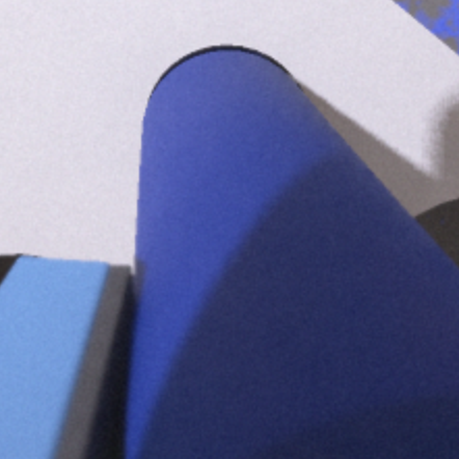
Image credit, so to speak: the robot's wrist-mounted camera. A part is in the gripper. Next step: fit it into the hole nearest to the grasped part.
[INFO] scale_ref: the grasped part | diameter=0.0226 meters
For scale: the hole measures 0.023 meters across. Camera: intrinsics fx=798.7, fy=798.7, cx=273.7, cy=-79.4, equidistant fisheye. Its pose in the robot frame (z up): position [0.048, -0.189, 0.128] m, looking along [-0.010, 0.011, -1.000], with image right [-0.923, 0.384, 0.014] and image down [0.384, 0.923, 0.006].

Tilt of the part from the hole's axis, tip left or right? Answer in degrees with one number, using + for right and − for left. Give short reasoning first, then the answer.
Tip at (227, 133)
50 mm back along its center line: (287, 306)
If it were straight, that would be at (197, 312)
The difference has a component of 87.5 px right
At about 13.74 px/mm, that's 87.5 / 13.74 = 6.4 mm
Its tail end leans asin(6.4 / 50) = 7° that way, so its tip points left
Answer: -7
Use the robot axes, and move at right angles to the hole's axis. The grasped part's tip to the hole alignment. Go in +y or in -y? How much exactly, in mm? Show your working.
Move right ≈ -0.1 mm, along [-0.85, 0.53, 0.00]
Move away from the camera ≈ 0.1 mm, along [0.53, 0.85, 0.00]
y: -0.1 × 0.53 + 0.1 × 0.85 = 0.0 mm
Answer: 0.0 mm
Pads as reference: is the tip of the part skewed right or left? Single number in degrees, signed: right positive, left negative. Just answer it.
-7
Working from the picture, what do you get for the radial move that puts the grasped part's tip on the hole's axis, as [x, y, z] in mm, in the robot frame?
[0.1, 0.0, 0.0]
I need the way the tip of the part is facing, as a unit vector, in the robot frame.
[0.12, -0.04, -0.99]
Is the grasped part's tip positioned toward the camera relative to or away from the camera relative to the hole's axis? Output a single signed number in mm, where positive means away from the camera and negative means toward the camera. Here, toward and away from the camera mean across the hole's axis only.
-0.1
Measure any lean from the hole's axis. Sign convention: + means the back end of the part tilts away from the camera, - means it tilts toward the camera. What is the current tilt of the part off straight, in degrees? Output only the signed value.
-2
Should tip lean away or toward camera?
toward
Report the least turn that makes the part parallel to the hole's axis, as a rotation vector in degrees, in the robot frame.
[3, 7, 0]
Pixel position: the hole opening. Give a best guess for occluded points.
(227, 126)
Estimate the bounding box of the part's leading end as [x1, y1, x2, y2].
[142, 50, 310, 212]
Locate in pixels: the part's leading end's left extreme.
(142, 121)
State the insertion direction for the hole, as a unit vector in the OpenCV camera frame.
[-0.01, -0.01, 1.00]
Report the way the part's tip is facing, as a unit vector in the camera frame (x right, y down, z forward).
[-0.14, 0.00, 0.99]
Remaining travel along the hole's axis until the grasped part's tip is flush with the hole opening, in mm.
3.7 mm
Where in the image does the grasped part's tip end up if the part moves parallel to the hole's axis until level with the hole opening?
(228, 126)
